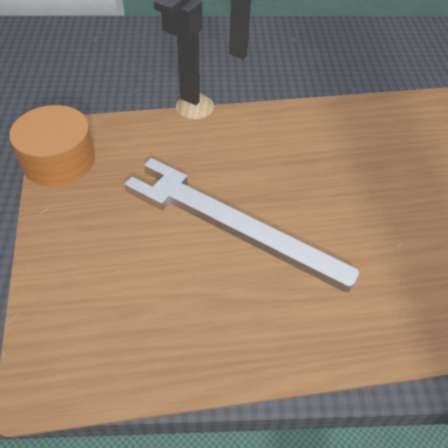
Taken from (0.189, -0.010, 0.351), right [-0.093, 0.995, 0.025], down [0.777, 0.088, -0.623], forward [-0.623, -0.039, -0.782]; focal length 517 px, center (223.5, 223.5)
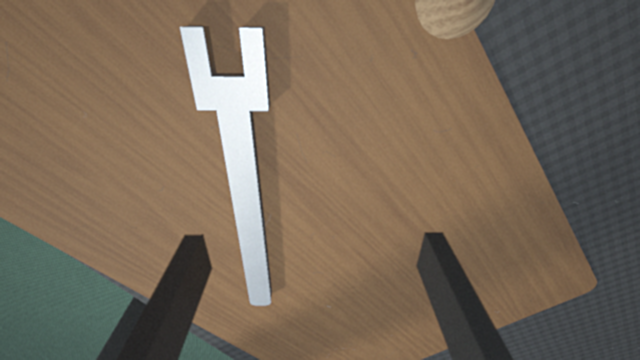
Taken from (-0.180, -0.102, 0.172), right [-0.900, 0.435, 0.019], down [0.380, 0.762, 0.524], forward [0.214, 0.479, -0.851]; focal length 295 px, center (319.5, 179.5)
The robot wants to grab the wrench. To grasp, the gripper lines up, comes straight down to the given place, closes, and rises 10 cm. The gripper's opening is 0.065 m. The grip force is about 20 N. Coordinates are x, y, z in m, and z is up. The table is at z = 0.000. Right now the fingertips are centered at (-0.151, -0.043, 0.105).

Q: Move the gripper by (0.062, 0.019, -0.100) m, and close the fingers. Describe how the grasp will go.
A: It's held firmly, and lifts cleanly.
